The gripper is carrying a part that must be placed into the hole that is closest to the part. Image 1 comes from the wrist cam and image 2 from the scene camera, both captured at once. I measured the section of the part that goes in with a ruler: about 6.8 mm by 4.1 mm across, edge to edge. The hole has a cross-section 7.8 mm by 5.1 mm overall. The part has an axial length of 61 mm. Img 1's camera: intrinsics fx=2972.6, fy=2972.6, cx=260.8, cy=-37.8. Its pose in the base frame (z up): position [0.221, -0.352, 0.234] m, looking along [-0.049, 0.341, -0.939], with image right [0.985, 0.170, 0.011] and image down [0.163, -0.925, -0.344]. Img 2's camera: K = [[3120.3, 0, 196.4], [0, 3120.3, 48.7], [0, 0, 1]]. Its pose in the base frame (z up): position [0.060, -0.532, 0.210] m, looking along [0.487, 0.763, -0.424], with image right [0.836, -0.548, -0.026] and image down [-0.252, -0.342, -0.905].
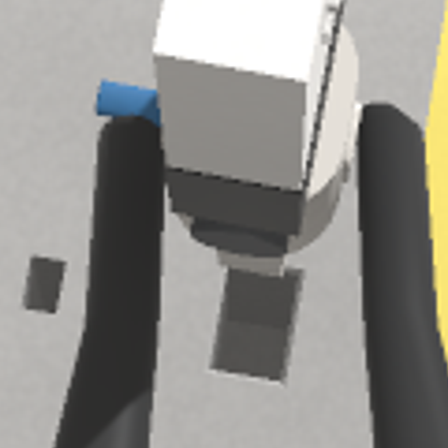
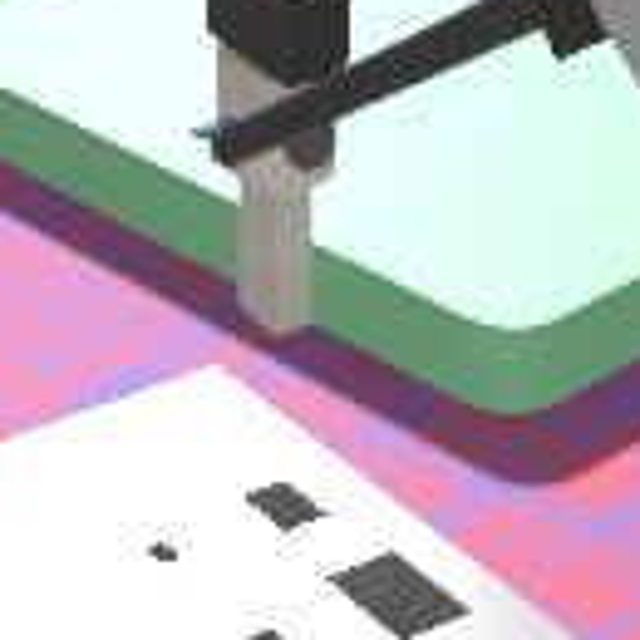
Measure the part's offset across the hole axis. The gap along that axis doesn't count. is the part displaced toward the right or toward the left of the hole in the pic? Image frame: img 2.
toward the left

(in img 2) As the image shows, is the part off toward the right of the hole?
No

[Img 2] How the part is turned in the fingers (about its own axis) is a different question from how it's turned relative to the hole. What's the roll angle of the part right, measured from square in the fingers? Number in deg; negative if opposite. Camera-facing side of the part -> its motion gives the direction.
-11

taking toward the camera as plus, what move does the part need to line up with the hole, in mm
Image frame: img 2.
+1.1 mm

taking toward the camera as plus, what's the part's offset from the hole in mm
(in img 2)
-1.1 mm

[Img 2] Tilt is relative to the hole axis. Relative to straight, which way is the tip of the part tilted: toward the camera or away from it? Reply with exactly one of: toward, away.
away

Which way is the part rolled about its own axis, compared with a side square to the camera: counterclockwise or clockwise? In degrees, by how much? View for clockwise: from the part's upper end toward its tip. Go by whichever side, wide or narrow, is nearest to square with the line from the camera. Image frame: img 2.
Unclear from this view: somewhere between 19° counterclockwise and 51° counterclockwise. A closer look or another angle would help.
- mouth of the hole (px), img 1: (254, 320)
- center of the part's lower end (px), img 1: (260, 220)
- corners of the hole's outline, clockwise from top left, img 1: (228, 261), (299, 273), (280, 380), (209, 368)
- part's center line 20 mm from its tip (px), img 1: (260, 144)
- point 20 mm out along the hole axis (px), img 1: (256, 248)
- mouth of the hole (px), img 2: (284, 505)
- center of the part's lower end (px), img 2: (274, 316)
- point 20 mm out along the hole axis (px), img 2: (282, 339)
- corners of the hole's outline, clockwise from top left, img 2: (243, 496), (283, 480), (326, 514), (285, 530)
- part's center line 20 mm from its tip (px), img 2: (276, 144)
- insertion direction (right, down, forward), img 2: [0.03, 0.91, 0.42]
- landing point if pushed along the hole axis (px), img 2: (277, 499)
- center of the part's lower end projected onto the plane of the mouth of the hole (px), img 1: (257, 302)

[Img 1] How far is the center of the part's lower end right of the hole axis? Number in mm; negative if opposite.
0.2

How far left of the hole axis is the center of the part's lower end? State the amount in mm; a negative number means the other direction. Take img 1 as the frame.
-0.2
